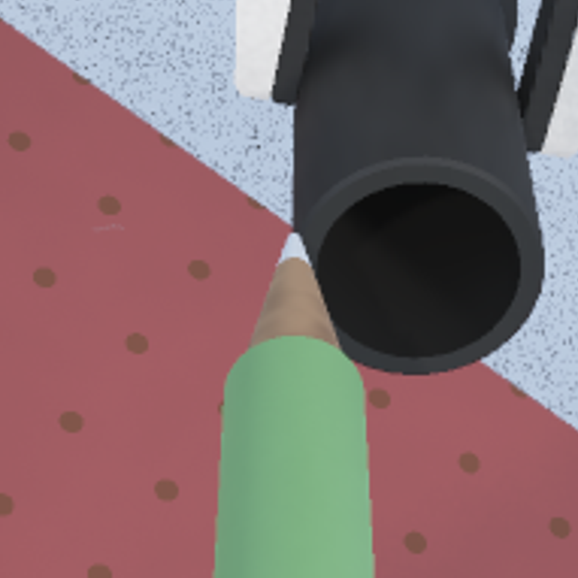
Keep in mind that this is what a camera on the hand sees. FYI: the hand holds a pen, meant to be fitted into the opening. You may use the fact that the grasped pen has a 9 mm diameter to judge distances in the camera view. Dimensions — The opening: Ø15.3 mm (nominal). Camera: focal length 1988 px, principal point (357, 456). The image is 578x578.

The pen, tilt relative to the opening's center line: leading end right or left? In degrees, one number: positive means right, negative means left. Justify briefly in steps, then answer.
Leading end at (294, 238)
30 mm back along its center line: (294, 470)
If it were straight, that would be at (289, 489)
The difference has a component of 6.2 px right
At about 16.46 px/mm, that's 6.2 / 16.46 = 0.4 mm
Its rear end leans asin(0.4 / 30) = 1° that way, so its leading end points left
=> -1

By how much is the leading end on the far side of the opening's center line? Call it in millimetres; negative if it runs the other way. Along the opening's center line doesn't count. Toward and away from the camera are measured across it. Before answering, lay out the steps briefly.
Leading end at (294, 238), opening at (418, 272)
Gap along the axis ≈ 0.7 mm
Pushed straight in, it lands at (294, 233)
Its miss has a component of 42.8 px toward the camera
Scale that way ≈ 11.68 px/mm
Offset = 42.8 / 11.68 = 3.7 mm
=> -3.7

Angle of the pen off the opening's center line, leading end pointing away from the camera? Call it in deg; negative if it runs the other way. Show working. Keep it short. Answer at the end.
If it were straight, the pen would be seen about 30° from end-on
It's seen about 28° from end-on
Its rear end leans 30 - 28 = 2° toward the camera, so its leading end points away from the camera
=> +2

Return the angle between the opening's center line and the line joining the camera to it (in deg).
32°

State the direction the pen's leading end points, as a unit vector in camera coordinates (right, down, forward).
[-0.03, -0.56, 0.83]
